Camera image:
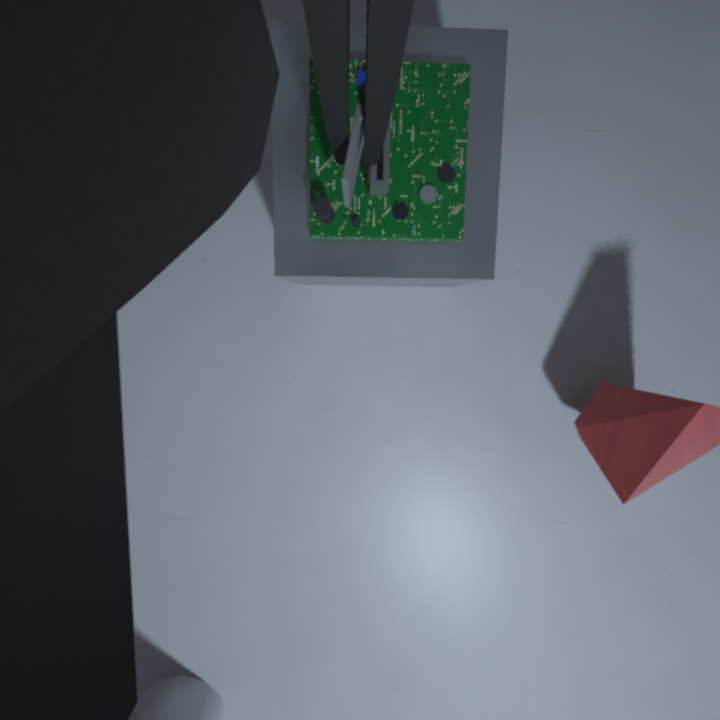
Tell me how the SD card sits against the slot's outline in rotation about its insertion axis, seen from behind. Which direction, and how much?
Clockwise, 11.6 degrees
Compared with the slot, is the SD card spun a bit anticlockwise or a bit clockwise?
clockwise
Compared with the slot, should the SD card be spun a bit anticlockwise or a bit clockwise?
anticlockwise
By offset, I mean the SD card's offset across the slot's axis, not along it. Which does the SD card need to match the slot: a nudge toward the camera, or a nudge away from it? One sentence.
It needs a nudge away from the camera.
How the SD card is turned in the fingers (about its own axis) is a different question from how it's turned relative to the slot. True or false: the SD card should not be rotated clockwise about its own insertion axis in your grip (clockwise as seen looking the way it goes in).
True
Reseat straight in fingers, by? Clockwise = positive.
-11.6°
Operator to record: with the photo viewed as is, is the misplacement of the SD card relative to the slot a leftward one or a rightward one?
Leftward
